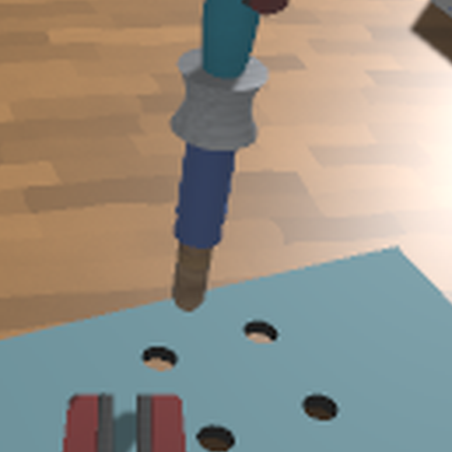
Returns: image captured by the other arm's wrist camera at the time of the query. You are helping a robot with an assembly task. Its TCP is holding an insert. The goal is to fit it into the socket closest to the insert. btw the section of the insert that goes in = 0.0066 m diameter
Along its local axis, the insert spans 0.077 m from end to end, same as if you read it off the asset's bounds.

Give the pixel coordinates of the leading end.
(186, 304)

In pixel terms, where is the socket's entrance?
(159, 358)

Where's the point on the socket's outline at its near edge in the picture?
(157, 370)

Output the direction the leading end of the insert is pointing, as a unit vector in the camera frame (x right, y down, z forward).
[-0.09, 0.71, 0.70]

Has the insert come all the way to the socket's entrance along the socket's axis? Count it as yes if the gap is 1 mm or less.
no

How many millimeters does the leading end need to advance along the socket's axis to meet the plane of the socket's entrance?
12 mm

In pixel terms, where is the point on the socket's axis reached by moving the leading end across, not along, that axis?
(166, 313)

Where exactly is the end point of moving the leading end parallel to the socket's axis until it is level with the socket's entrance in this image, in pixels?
(179, 348)

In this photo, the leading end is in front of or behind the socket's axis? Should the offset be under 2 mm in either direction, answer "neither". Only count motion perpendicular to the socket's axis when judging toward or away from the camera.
behind
